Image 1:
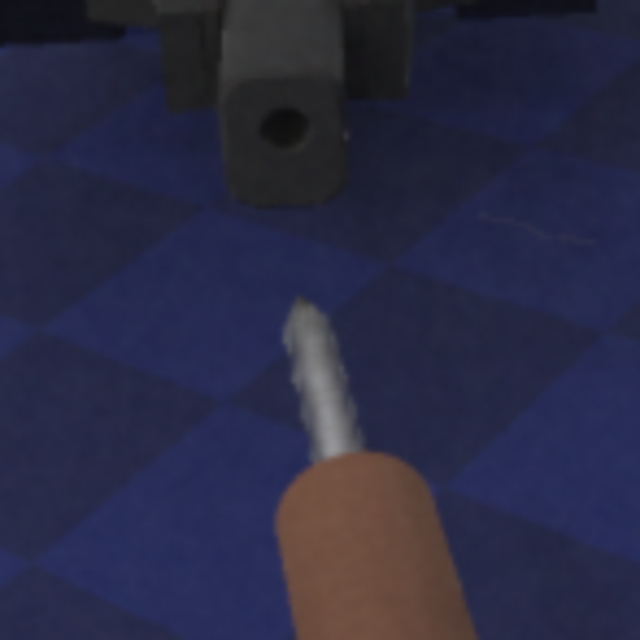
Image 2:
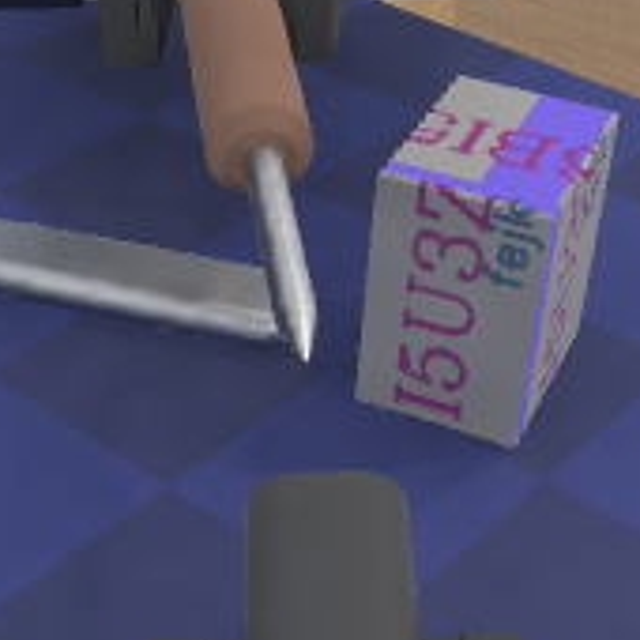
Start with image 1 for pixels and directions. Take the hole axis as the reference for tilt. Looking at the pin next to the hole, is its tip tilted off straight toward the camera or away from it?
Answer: Its tip is tilted off away from the camera.

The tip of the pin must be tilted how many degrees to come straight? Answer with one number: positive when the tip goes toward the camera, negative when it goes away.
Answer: +5°

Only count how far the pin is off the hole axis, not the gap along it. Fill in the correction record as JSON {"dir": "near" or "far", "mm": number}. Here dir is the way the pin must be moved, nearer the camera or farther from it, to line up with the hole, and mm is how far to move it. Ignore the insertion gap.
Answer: {"dir": "near", "mm": 3}

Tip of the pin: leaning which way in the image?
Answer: Left

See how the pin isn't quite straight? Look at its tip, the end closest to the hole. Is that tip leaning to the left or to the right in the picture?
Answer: Left

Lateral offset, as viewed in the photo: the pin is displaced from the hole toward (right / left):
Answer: Right

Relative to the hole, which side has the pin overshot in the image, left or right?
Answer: Right

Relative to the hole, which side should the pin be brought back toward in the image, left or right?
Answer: Left
